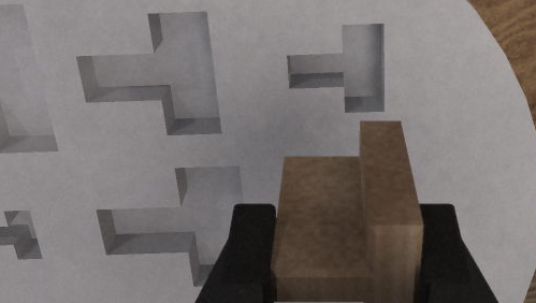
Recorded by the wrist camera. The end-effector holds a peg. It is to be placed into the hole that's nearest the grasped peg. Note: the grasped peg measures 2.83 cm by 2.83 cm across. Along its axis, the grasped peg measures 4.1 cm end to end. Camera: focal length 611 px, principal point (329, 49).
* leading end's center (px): (341, 168)
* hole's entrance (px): (336, 70)
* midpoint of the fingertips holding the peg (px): (343, 227)
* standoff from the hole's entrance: 54 mm
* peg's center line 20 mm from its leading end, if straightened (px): (343, 218)
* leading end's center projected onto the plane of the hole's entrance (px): (338, 76)
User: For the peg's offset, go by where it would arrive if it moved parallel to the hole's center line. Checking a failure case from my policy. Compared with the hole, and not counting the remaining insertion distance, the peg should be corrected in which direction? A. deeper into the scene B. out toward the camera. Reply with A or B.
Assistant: B
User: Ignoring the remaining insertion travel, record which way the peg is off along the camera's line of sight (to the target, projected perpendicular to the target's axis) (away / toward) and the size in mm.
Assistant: Away, 2 mm
